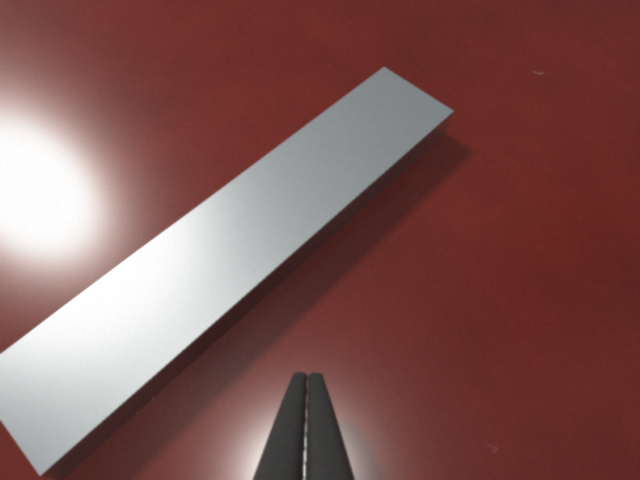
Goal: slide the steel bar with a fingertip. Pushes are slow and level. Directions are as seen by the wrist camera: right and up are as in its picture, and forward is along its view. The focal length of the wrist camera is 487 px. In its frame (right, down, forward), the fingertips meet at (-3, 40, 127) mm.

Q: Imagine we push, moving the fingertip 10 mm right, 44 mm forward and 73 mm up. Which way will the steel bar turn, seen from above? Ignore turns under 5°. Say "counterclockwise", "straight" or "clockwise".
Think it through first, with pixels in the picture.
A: The push goes from (307, 394) to (339, 145).
In the picture, it goes mostly up.
The center of mass is at (256, 230).
The push's line passes right of the center of mass.
Pushing up, right of the center of mass, turns it counterclockwise.
Answer: counterclockwise

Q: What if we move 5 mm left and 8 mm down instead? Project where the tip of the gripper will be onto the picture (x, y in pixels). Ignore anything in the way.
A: (289, 427)

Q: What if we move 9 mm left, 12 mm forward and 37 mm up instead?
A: (276, 252)

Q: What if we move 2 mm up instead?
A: (305, 386)
